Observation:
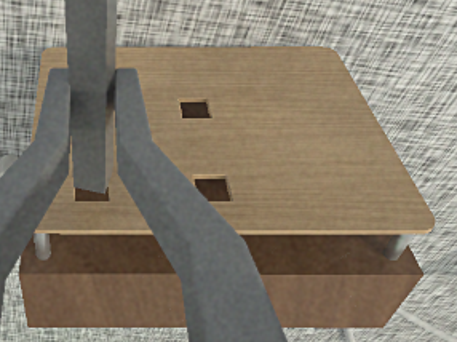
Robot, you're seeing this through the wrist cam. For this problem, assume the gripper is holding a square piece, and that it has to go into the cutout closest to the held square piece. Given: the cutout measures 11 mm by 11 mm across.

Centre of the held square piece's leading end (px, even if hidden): [93, 179]
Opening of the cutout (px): [91, 187]
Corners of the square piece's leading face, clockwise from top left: [83, 166], [111, 172], [103, 193], [75, 187]
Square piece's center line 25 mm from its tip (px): [92, 120]
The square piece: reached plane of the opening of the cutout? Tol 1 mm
No
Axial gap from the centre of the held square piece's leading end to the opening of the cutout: 9.0 mm
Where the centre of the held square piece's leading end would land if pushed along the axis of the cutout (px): [93, 197]
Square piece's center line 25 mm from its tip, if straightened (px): [93, 120]
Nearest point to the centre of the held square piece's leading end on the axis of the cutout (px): [91, 168]
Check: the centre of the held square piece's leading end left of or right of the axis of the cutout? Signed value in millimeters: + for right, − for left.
0.6
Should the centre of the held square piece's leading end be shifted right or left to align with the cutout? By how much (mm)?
0.6 mm left
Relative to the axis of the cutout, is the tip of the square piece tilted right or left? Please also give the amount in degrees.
0°
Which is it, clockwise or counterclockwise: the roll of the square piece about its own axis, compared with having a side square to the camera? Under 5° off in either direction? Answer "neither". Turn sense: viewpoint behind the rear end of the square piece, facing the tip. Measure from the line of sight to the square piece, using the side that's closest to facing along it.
Clockwise
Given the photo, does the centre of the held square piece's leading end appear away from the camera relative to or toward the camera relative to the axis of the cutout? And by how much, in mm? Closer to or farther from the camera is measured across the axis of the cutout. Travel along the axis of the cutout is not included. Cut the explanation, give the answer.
4.5 mm toward
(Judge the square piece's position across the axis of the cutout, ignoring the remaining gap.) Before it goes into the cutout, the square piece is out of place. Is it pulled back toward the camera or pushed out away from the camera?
Pulled back
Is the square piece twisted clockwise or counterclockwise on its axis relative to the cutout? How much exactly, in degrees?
16° clockwise
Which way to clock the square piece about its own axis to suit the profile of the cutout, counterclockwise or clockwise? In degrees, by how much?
16° counterclockwise
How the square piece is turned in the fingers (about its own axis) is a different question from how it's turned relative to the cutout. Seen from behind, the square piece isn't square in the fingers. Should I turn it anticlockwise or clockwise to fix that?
anticlockwise
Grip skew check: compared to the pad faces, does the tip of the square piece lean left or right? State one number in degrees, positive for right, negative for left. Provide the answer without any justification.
0
